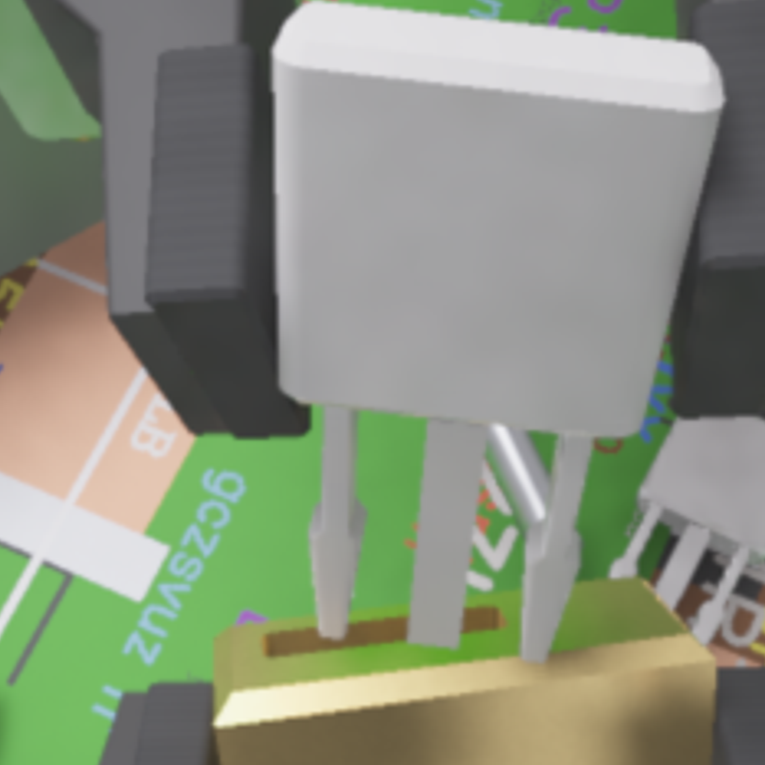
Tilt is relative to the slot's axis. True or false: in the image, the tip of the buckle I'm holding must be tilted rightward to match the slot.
True

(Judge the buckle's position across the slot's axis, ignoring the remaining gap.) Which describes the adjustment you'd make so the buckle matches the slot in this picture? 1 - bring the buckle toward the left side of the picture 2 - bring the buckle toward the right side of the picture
1

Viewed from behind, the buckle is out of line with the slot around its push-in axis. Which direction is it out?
Clockwise

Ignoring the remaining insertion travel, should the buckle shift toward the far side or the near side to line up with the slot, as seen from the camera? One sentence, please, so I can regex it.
It should shift toward the far side.

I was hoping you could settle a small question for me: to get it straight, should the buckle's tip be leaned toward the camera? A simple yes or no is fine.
Yes
